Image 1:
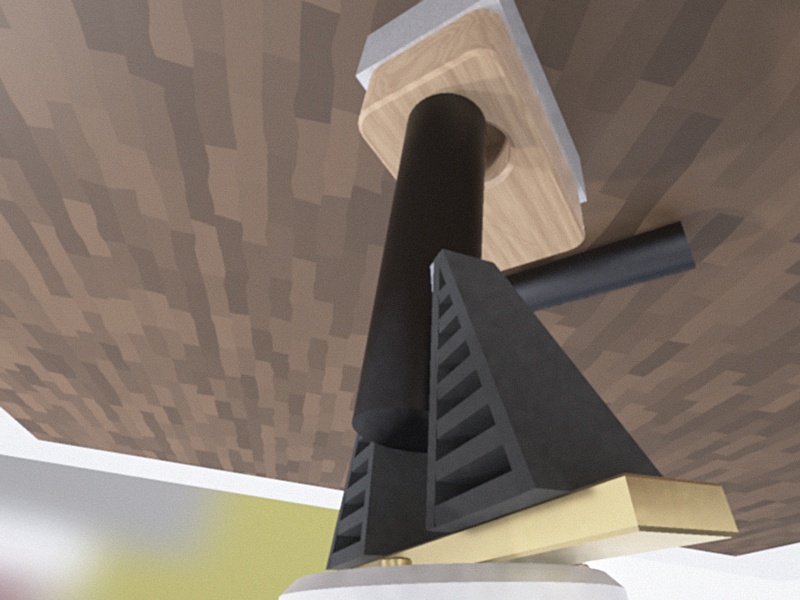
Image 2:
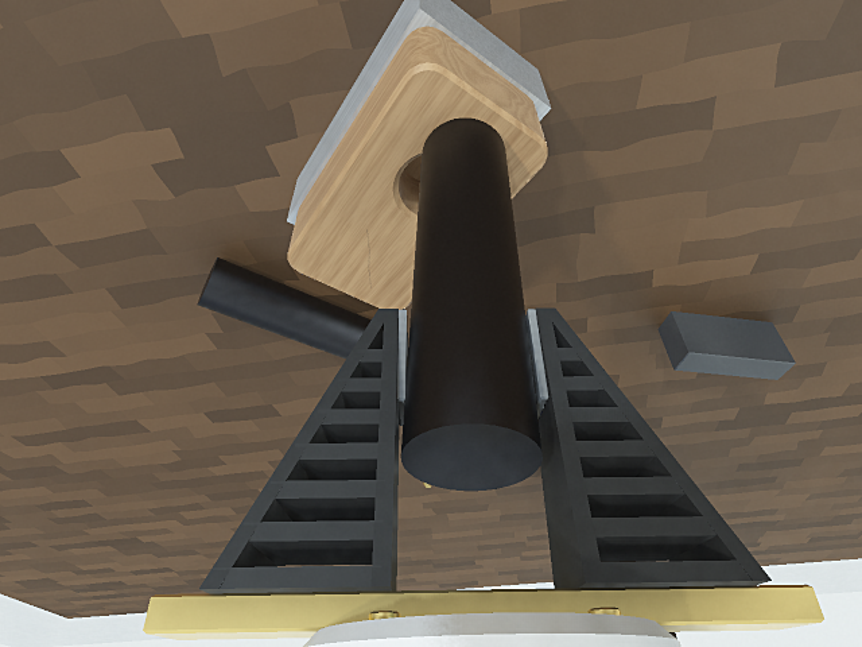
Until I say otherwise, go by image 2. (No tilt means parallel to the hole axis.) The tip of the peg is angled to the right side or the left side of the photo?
It is angled to the right side.
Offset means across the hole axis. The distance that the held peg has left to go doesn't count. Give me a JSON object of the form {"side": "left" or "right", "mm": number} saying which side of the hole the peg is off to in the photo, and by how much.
{"side": "right", "mm": 9.7}
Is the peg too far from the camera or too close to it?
Too close to the camera, by 14.1 mm.
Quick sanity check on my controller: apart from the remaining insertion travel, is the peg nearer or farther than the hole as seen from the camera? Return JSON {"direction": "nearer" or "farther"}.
{"direction": "nearer"}
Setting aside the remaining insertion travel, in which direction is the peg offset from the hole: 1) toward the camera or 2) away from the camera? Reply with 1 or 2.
1
